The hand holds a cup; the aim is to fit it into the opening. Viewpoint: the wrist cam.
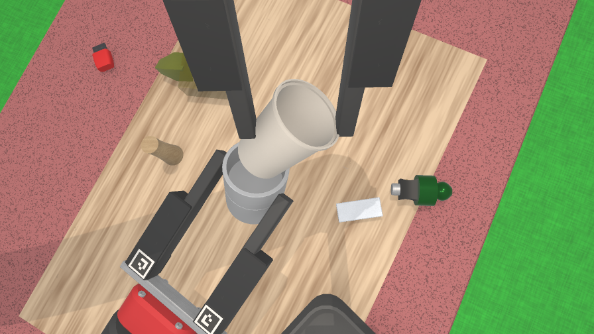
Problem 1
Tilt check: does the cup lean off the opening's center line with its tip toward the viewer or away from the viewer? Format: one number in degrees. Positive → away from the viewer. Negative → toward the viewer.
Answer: -1.0
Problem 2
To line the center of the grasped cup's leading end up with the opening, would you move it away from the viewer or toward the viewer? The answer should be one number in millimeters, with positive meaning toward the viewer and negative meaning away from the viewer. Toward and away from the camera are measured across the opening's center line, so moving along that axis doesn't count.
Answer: 3.0
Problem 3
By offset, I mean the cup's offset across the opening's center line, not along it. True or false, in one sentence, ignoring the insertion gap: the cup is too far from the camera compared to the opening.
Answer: True, it is too far from the camera.
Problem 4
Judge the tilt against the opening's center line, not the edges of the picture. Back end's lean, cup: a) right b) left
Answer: a
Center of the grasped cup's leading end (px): [261, 155]
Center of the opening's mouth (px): [256, 166]
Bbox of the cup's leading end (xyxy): [237, 132, 282, 178]
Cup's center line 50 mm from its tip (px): [306, 115]
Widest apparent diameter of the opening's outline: 59 px
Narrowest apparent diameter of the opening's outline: 52 px
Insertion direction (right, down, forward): [-0.13, 0.47, 0.88]
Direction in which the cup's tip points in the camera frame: [-0.56, 0.40, 0.73]
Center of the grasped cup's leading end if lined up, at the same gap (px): [256, 158]
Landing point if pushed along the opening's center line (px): [260, 162]
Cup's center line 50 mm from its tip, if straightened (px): [265, 106]
